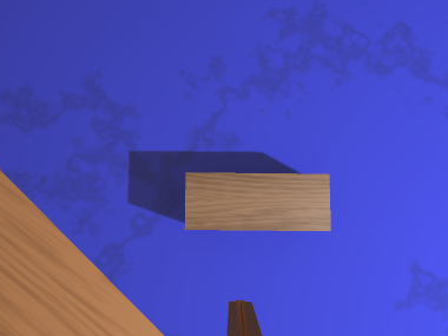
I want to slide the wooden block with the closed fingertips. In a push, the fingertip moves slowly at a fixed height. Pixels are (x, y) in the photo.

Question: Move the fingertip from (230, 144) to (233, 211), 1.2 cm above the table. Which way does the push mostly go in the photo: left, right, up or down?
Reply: down

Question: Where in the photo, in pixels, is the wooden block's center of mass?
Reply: (253, 201)

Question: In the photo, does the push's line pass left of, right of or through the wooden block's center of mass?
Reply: Left of it

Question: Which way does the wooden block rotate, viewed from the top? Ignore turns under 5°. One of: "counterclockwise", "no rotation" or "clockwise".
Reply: counterclockwise
